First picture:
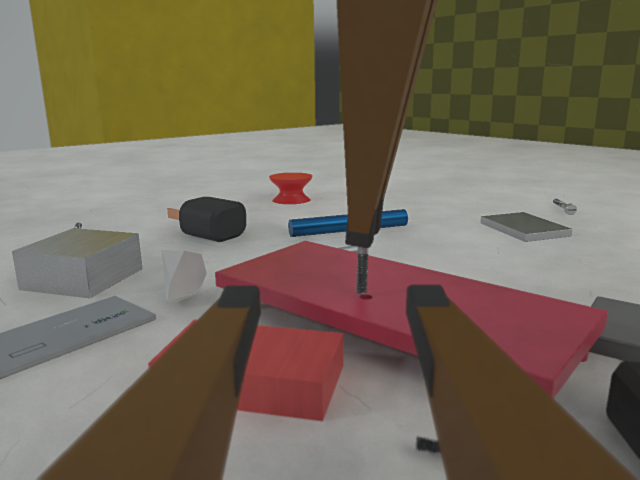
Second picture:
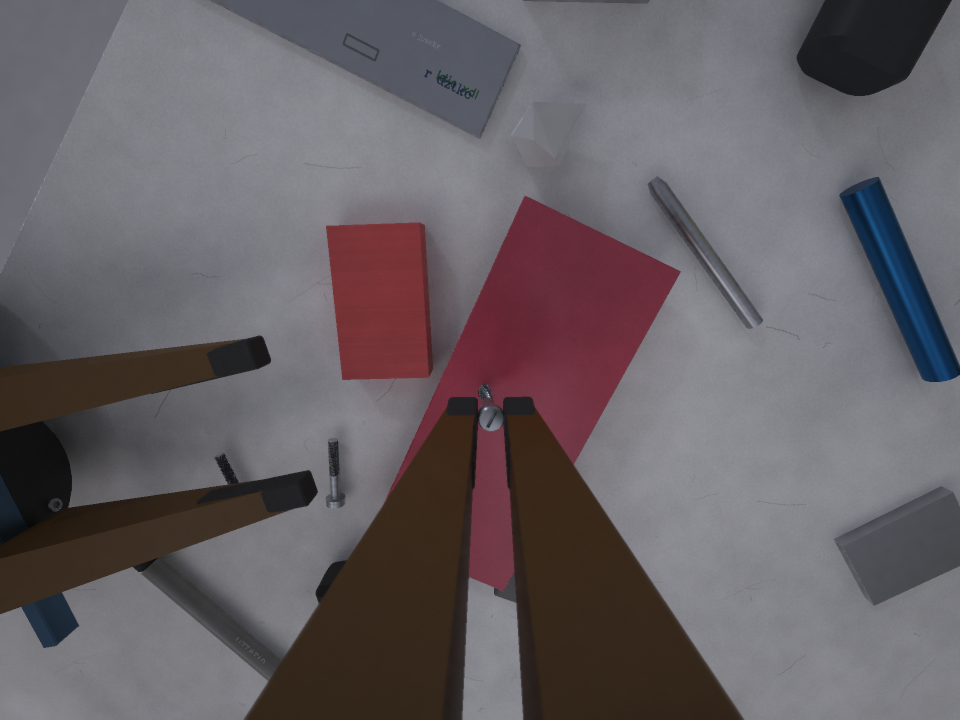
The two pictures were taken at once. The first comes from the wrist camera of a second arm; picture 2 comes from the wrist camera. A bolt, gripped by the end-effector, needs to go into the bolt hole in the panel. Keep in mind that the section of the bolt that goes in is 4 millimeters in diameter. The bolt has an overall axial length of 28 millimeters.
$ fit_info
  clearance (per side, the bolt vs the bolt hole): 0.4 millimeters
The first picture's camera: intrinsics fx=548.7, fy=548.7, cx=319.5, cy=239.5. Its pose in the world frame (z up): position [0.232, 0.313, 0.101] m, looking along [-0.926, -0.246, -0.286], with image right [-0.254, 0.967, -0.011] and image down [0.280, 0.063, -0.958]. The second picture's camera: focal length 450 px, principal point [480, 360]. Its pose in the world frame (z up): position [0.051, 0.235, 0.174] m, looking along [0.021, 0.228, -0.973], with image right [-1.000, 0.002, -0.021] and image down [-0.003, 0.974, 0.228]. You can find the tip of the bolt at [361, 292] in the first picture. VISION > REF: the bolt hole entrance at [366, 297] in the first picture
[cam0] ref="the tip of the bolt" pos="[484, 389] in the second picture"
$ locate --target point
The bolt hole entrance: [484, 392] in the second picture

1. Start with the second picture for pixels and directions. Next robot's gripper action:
Tilt the bolt's rear end 5° left, pivoting on its tip. Move the bolt 1.7 mm farther from the camera. Then push it straight in.
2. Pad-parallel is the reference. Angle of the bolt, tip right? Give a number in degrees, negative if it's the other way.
-5
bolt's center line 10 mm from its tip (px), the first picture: [362, 265]
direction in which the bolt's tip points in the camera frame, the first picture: [-0.02, 0.98, 0.21]
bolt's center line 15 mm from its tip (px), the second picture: [487, 404]
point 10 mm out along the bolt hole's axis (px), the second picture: [484, 401]
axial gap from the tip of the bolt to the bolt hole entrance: 1.5 mm
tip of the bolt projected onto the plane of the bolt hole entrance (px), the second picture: [484, 388]
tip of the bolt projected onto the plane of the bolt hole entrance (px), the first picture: [361, 296]
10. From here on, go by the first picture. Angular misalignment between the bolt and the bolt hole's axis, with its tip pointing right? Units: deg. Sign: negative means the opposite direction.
-2
